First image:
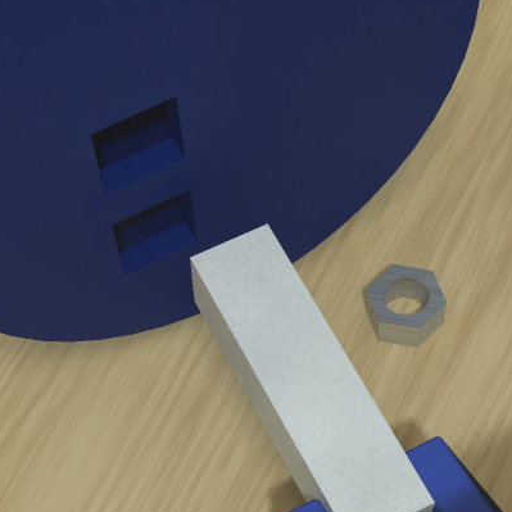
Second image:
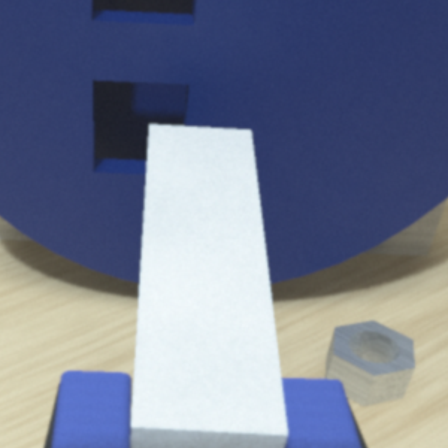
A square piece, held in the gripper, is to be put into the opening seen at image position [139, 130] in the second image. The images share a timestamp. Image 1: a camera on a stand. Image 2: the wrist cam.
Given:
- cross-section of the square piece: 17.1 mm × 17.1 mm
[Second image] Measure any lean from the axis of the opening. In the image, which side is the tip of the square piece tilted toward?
Right
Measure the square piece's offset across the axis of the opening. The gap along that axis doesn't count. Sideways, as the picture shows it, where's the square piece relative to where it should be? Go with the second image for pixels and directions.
Too far right
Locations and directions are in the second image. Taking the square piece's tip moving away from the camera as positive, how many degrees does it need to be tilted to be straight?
5°
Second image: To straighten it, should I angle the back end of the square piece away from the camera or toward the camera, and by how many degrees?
Toward the camera, 5 degrees
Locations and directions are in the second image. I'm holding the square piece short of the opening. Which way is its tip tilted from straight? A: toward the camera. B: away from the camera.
A
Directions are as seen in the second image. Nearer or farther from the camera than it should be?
farther
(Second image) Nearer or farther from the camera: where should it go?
nearer
